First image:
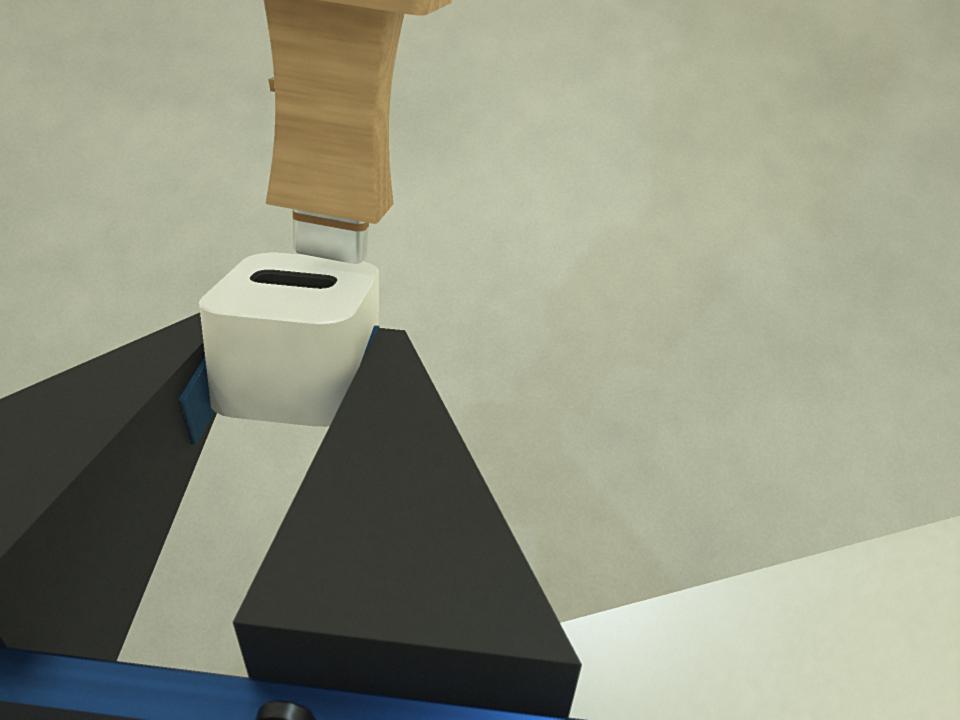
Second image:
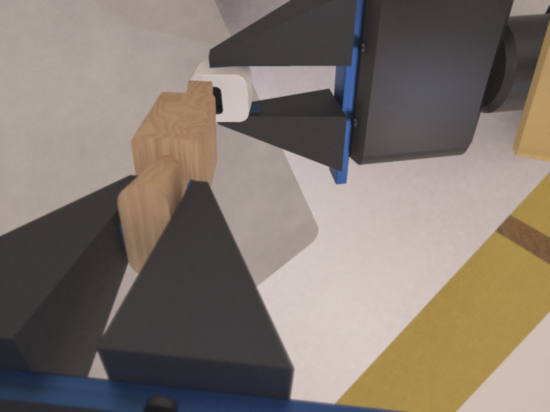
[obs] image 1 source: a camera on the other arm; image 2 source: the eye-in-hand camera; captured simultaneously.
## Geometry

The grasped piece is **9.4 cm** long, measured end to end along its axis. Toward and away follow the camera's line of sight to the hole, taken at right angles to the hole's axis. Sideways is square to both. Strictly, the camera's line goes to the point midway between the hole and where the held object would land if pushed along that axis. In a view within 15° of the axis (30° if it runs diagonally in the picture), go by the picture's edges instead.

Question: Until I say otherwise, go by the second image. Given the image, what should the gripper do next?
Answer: Swing the grasped piece's rear end 4.9 degrees away from the camera, pivoting on its tip. Turn it 3.9 degrees counterclockwise, as seen from its rear end. Shift the grasped piece 5 mm right and 2 mm away from the camera. Then guide it straight in.
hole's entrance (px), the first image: (293, 278)
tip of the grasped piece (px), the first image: (330, 253)
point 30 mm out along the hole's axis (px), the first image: (282, 58)
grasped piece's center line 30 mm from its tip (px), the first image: (335, 37)
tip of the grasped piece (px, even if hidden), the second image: (204, 93)
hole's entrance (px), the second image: (215, 100)
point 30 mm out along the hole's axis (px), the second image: (201, 135)
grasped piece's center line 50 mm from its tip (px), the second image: (182, 149)
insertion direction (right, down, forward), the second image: [0.06, -0.62, 0.78]
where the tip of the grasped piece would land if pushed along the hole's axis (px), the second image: (205, 91)
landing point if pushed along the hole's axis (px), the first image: (330, 272)
